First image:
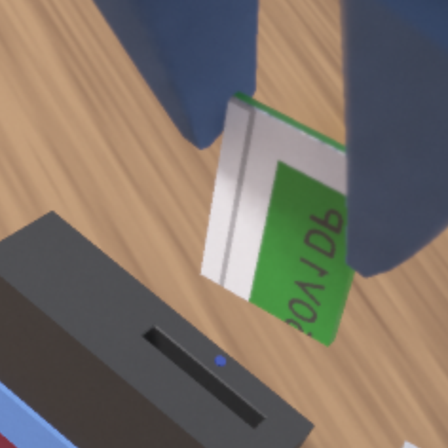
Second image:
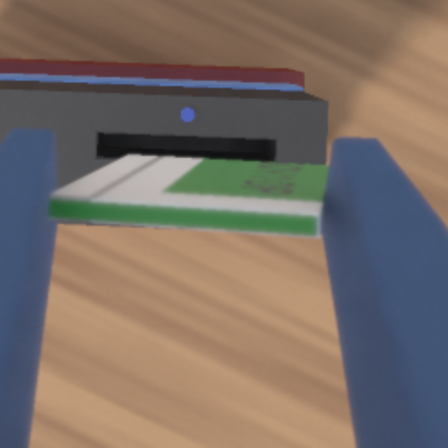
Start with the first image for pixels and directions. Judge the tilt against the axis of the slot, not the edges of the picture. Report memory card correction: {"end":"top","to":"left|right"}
{"end":"top","to":"right"}

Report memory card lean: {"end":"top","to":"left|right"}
{"end":"top","to":"left"}

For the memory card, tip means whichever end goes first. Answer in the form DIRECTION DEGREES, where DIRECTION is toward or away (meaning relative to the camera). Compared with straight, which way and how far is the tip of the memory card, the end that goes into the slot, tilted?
toward 3.3

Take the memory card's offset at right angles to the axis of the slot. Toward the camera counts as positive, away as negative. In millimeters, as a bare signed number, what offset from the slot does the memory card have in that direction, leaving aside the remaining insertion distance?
1

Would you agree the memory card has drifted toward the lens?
Yes

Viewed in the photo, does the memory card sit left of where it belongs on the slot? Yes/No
No

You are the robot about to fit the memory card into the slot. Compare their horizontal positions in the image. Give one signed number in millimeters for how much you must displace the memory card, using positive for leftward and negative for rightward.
+4 mm

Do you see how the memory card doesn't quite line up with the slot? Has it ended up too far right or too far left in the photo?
It's ended up too far right.
